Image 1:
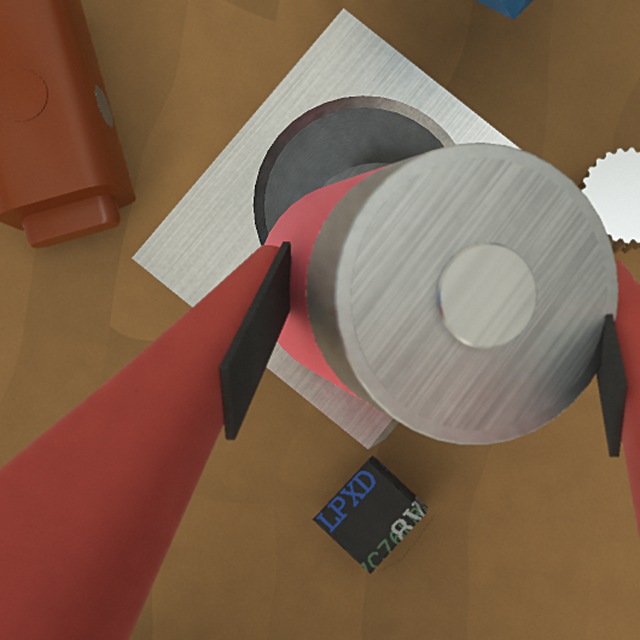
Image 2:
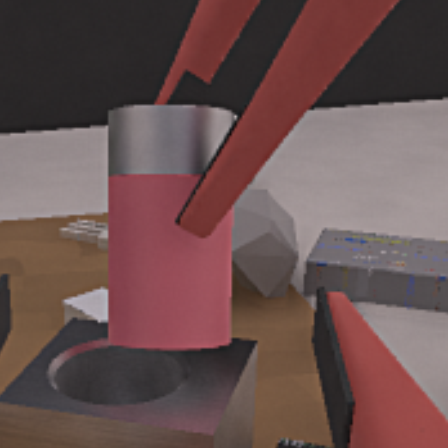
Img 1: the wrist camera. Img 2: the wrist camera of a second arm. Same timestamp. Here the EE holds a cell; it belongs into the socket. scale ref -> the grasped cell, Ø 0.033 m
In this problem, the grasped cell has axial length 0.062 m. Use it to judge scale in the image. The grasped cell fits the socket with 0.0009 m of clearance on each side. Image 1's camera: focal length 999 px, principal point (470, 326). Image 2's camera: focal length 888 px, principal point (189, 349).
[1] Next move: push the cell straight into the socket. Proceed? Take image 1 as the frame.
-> Not yet. Tilt the cell's tail end 17.8° to the left and 8.0° toward the top of the picture, pivoting on its leading end. Move the cell 14.3 mm toward the top of the picture. Then push it straight in.
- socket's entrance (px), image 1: (364, 203)
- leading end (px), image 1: (357, 281)
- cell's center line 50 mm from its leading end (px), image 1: (452, 291)
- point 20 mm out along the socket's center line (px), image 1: (354, 177)
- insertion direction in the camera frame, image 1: [-0.03, 0.08, 1.00]
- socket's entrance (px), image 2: (119, 369)
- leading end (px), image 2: (169, 342)
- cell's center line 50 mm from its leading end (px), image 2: (170, 155)
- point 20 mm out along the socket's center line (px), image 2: (116, 301)
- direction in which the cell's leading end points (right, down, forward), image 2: [-0.01, 0.99, 0.13]
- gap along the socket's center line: 5.6 mm
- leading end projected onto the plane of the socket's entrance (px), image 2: (169, 360)
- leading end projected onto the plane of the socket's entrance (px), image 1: (360, 285)
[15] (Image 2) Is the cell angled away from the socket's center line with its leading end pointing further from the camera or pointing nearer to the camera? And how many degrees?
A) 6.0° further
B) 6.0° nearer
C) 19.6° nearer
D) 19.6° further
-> C
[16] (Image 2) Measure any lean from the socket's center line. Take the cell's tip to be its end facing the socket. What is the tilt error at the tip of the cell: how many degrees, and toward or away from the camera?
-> 19.6° toward the camera
